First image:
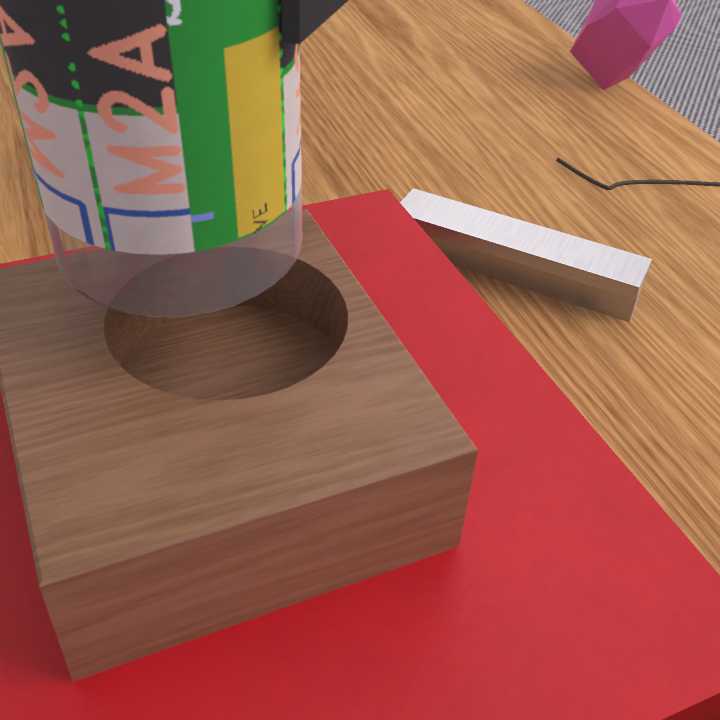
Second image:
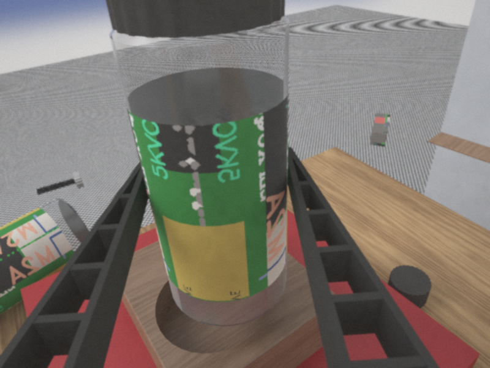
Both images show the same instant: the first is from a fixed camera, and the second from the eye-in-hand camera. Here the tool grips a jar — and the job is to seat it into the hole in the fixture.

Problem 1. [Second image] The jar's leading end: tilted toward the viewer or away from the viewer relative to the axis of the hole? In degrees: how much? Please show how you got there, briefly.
Leading end at (228, 278)
50 mm back along its center line: (219, 197)
If it were straight, that would be at (218, 199)
The difference has a component of 1.5 px away from the viewer
At about 1.41 px/mm, that's 1.5 / 1.41 = 1.1 mm
Its upper end leans asin(1.1 / 50) = 1° that way, so its leading end points toward the viewer
=> 1 degree toward
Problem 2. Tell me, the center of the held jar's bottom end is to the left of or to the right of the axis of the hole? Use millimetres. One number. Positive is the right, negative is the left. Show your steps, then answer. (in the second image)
Leading end at (228, 278), hole at (211, 300)
Gap along the axis ≈ 18.1 mm
Pushed straight in, it lands at (231, 301)
Its miss has a component of 19.6 px to the right
Scale that way ≈ 1.9 px/mm
Offset = 19.6 / 1.9 = 10.3 mm
=> 10.3
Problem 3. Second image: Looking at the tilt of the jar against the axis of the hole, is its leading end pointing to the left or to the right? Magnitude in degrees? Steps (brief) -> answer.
Leading end at (228, 278)
50 mm back along its center line: (219, 197)
If it were straight, that would be at (218, 199)
The difference has a component of 1.4 px to the right
At about 2.36 px/mm, that's 1.4 / 2.36 = 0.6 mm
Its upper end leans asin(0.6 / 50) = 1° that way, so its leading end points to the left
=> 1 degree left
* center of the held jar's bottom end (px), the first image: (181, 245)
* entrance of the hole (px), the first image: (227, 315)
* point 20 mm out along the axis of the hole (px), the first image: (223, 248)
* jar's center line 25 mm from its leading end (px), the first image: (169, 151)
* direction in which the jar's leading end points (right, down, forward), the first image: [-0.03, 0.73, 0.68]
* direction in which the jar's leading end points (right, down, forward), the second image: [0.05, 0.83, 0.55]
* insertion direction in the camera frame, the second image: [0.06, 0.82, 0.57]
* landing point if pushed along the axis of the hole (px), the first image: (188, 305)
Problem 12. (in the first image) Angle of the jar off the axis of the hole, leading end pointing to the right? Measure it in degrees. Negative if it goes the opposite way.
1
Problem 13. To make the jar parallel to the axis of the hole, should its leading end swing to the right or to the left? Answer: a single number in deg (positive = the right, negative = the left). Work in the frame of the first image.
-1
